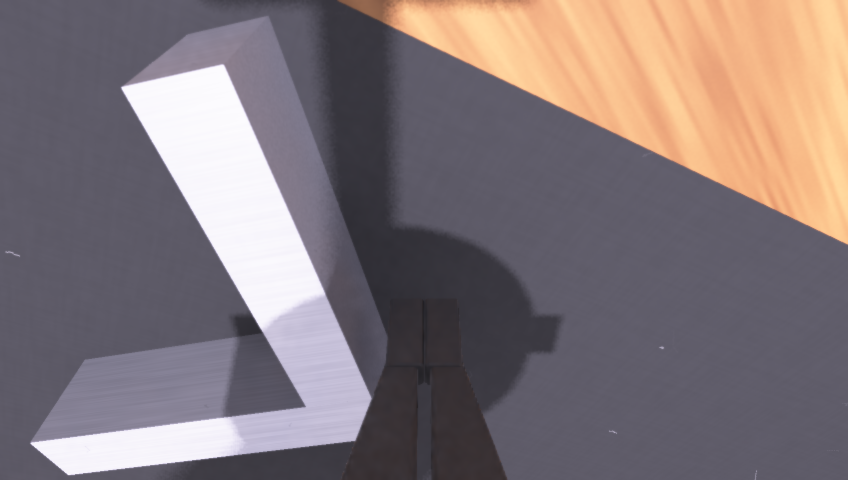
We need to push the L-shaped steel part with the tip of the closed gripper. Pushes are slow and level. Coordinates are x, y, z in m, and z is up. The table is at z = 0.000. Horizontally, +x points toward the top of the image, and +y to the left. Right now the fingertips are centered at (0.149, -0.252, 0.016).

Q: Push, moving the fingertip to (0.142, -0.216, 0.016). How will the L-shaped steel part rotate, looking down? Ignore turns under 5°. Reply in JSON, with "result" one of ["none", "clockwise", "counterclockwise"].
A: {"result": "none"}
